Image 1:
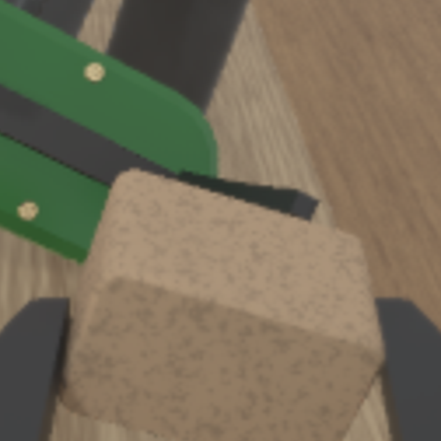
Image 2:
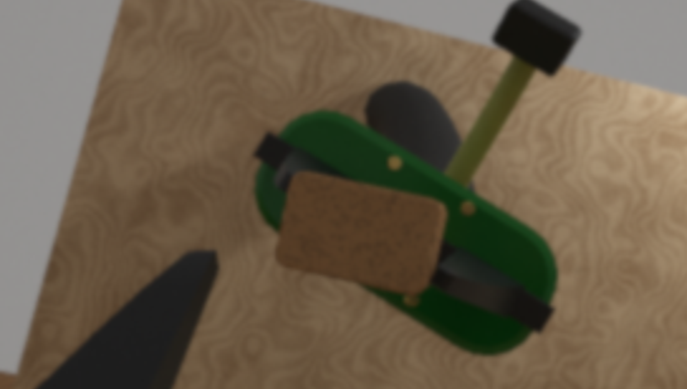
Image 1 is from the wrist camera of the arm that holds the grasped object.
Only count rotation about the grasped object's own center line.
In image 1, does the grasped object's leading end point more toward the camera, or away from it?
away
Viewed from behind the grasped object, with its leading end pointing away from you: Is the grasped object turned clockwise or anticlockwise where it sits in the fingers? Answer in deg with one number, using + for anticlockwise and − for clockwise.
-19
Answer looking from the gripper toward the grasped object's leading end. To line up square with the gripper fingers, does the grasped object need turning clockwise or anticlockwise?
anticlockwise
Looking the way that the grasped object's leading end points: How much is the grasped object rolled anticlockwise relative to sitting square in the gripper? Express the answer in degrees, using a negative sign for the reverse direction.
-19
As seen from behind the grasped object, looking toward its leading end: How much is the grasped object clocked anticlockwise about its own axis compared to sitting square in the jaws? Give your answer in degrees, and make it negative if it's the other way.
-19
